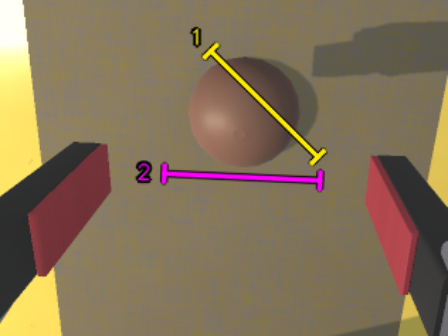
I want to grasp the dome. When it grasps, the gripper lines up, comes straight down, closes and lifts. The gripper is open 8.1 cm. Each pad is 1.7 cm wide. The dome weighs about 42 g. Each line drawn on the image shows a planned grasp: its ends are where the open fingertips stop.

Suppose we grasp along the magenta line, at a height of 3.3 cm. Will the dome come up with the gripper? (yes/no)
no
